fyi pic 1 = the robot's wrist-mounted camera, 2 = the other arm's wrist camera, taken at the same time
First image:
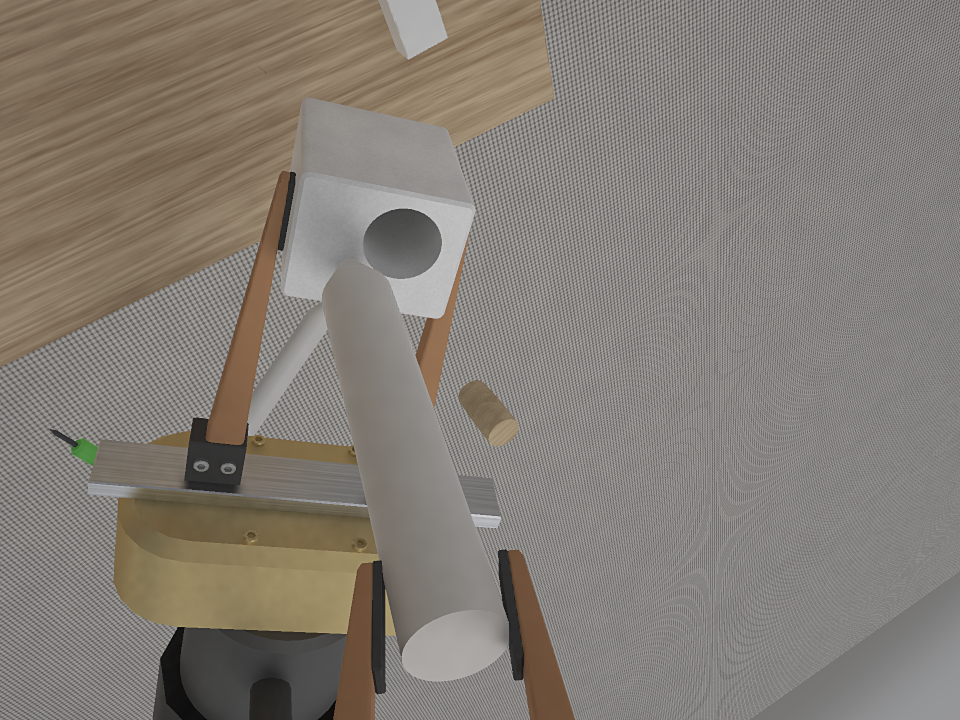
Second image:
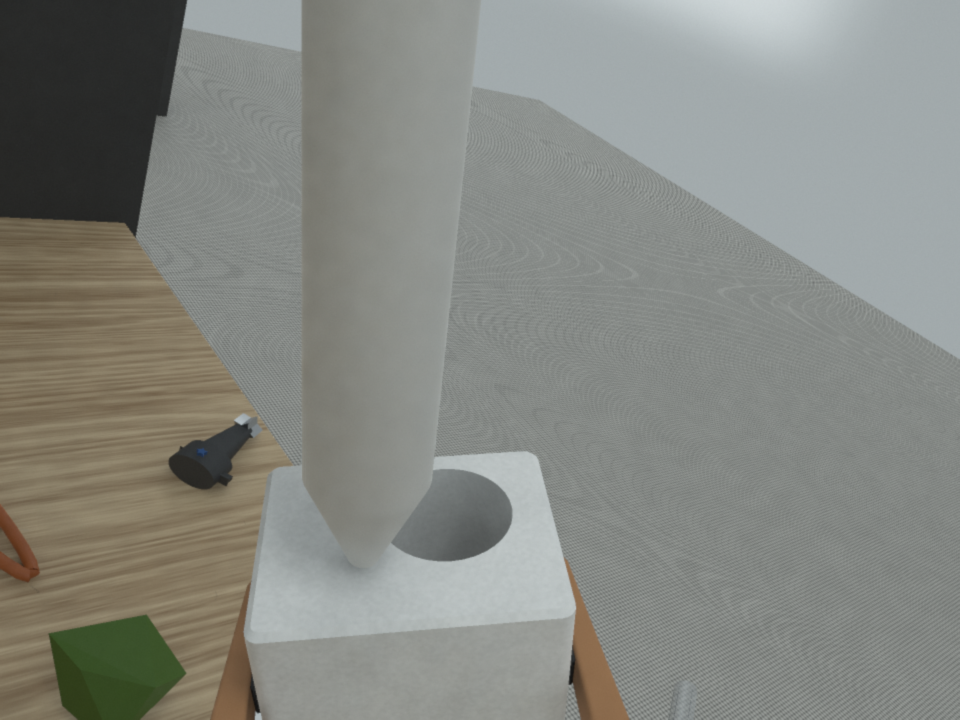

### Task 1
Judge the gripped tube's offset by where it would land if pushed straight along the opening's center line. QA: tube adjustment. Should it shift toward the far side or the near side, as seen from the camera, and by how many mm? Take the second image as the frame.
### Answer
Far side, 8 mm

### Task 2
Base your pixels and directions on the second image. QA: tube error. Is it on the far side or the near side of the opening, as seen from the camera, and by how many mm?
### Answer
Near side, 8 mm
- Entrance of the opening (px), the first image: (402, 244)

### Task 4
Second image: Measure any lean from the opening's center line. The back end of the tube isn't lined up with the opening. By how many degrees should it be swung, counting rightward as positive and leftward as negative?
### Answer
-6°

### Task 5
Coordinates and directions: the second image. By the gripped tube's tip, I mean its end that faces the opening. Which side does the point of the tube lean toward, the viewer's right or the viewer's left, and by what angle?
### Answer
The viewer's left, 6°
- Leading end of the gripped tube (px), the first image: (348, 265)
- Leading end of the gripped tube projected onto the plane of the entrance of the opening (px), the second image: (363, 558)
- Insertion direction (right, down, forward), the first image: [-0.16, -0.58, 0.80]
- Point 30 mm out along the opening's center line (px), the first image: (414, 309)
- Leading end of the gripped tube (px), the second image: (363, 557)
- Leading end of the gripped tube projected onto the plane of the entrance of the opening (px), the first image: (348, 264)
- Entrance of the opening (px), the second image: (445, 512)

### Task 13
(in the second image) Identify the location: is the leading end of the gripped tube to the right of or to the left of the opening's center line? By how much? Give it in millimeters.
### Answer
12 mm left

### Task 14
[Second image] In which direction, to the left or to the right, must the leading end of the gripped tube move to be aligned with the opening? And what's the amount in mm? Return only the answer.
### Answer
12 mm right

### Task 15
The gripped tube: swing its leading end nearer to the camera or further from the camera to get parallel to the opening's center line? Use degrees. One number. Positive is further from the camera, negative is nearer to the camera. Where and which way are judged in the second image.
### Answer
1
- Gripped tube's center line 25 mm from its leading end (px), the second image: (370, 409)
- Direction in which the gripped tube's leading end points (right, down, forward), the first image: [-0.26, -0.59, 0.77]
